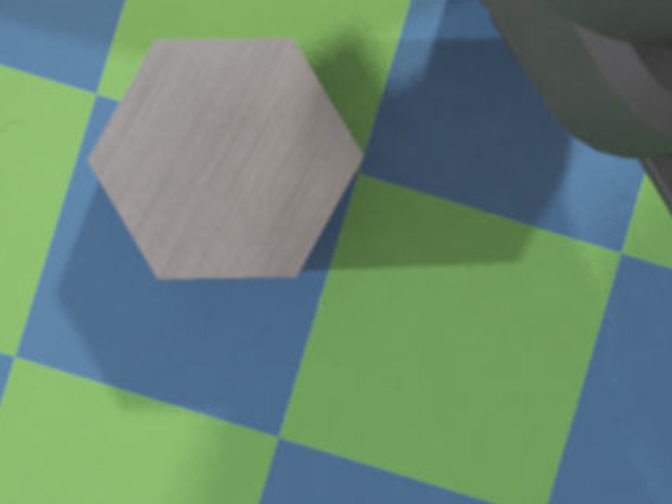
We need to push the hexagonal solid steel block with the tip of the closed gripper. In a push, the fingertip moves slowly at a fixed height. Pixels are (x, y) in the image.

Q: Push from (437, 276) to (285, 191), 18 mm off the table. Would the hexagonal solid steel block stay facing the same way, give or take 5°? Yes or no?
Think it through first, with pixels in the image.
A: In the image, it goes mostly left.
The center of mass is at (228, 160).
The push's line passes through the center of mass.
Pushing left, through the center of mass, slides it with almost no turn.
Answer: Yes
